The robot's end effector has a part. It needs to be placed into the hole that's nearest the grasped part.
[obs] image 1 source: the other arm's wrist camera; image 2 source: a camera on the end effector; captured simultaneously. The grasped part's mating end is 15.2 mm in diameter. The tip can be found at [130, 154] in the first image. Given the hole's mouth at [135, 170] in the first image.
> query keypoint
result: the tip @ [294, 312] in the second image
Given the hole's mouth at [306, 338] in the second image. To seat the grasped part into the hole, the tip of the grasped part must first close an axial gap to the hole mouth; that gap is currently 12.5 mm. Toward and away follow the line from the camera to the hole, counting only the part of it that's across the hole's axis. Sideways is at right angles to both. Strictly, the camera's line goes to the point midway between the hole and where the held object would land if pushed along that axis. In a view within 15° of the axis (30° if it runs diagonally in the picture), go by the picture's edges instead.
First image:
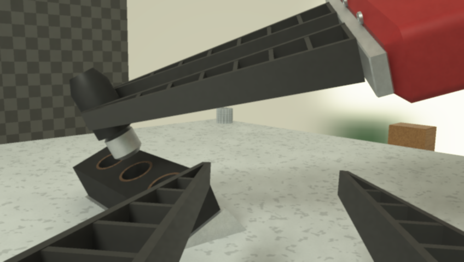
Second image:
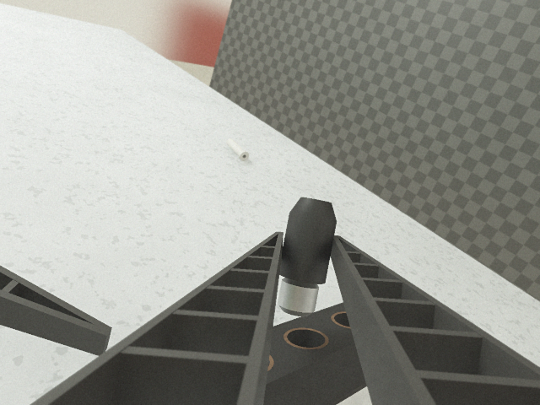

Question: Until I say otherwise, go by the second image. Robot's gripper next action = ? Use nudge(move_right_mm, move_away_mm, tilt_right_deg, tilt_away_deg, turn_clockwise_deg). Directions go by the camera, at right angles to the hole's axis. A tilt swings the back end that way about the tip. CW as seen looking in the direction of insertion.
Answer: nudge(5.1, 4.1, -7, -9, 0)
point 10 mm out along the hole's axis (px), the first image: [128, 155]
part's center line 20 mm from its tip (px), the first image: [109, 120]
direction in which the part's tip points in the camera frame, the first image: [0.45, 0.86, 0.26]
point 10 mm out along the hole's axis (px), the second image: [307, 315]
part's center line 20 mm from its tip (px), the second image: [304, 262]
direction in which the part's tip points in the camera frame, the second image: [-0.19, 0.98, -0.01]
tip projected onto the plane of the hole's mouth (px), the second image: [293, 341]
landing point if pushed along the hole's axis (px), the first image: [140, 174]
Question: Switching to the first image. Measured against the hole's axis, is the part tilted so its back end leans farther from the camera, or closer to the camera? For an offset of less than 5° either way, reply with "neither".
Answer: farther
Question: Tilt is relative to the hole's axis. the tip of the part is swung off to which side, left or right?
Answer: right
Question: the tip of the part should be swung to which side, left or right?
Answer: left
